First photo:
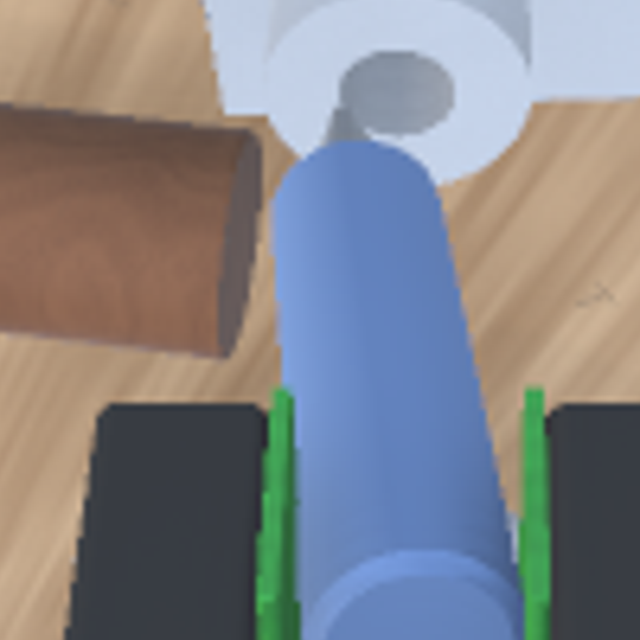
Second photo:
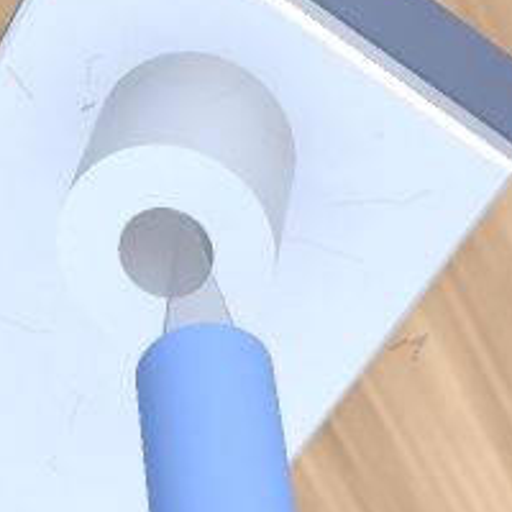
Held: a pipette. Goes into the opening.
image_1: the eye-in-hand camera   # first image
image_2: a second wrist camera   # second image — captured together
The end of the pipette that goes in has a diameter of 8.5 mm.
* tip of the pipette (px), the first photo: [342, 114]
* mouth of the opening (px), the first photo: [397, 93]
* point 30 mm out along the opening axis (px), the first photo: [390, 365]
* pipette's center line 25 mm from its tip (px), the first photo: [361, 251]
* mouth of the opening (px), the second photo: [165, 253]
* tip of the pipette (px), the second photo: [185, 229]
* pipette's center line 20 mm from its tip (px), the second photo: [205, 380]
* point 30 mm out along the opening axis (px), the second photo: [119, 412]
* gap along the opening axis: 2.3 mm
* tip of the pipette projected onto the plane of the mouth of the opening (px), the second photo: [188, 218]
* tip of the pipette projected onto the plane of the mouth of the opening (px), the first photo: [343, 96]

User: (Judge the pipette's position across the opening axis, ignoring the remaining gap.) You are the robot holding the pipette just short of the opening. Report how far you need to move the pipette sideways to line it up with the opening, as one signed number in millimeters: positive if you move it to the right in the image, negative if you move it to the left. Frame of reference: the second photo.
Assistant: -1.2 mm

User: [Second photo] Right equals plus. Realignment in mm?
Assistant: -1.2 mm

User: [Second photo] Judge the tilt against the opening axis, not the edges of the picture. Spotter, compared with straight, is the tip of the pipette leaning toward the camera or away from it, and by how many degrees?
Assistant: Toward the camera, 12°

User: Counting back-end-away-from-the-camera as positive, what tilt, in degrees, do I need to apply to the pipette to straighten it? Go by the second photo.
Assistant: -12 degrees

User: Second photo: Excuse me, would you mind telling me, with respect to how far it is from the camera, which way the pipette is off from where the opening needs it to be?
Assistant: Too near the camera

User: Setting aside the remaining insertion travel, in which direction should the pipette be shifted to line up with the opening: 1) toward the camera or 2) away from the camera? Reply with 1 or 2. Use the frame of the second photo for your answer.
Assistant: 2

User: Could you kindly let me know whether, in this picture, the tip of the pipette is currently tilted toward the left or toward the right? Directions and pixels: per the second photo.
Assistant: The tip is tilted toward the left.

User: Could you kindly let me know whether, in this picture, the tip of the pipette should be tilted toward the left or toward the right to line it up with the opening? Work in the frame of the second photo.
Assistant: The tip should be tilted toward the right.
